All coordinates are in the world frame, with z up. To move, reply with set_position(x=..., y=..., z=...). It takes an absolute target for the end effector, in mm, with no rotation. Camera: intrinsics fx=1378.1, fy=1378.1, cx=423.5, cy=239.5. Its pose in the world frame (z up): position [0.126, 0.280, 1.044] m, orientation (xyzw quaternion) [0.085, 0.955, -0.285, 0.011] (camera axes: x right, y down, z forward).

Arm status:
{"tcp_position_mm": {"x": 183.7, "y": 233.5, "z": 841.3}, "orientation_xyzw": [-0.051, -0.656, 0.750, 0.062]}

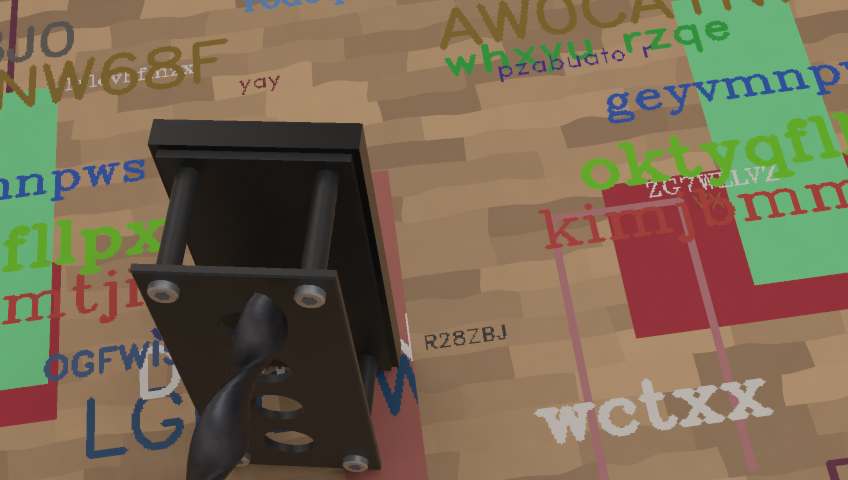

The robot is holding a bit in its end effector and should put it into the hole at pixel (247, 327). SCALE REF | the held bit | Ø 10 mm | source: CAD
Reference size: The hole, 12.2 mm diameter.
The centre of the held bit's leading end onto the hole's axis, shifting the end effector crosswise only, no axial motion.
set_position(x=191.0, y=231.7, z=827.0)
